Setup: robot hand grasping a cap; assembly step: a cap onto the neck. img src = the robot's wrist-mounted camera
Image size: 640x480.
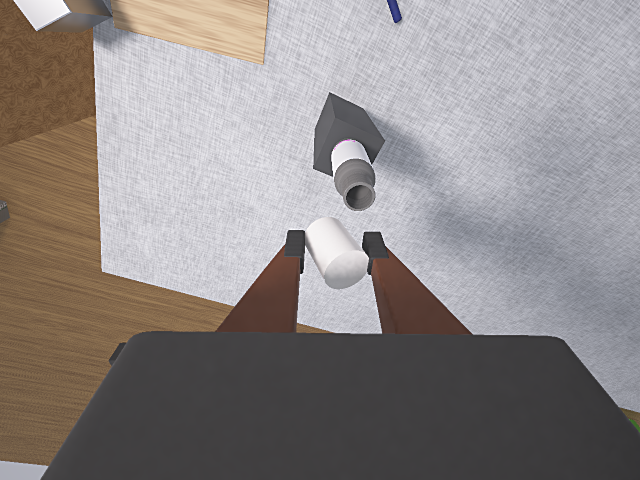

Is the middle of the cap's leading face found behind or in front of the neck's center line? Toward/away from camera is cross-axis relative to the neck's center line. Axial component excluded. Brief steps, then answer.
Leading end at (323, 235), neck at (359, 197)
Gap along the axis ≈ 15.2 mm
Pushed straight on, it lands at (323, 218)
Its miss has a component of 15.5 px away from the viewer
Scale that way ≈ 1.74 px/mm
Offset = 15.5 / 1.74 = 8.9 mm
Answer: Behind
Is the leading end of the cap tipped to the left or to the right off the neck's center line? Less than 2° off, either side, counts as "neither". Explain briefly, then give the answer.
Leading end at (323, 235)
20 mm back along its center line: (341, 261)
If it were straight, that would be at (324, 262)
The difference has a component of 16.3 px to the right
At about 2.41 px/mm, that's 16.3 / 2.41 = 6.8 mm
Its rear end leans asin(6.8 / 20) = 20° that way, so its leading end points to the left
Answer: Left
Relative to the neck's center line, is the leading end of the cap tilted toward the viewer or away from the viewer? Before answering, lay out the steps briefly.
Leading end at (323, 235)
20 mm back along its center line: (341, 261)
If it were straight, that would be at (324, 262)
The difference has a component of 2.8 px away from the viewer
At about 1.86 px/mm, that's 2.8 / 1.86 = 1.5 mm
Its rear end leans asin(1.5 / 20) = 4° that way, so its leading end points toward the viewer
Answer: Toward
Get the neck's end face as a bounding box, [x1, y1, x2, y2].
[343, 182, 375, 211]
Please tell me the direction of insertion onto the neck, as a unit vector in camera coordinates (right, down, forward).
[-0.01, -0.58, 0.81]
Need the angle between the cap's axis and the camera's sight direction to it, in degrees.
41
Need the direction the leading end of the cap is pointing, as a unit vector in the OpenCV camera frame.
[-0.35, -0.56, 0.75]
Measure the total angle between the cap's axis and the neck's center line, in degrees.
20
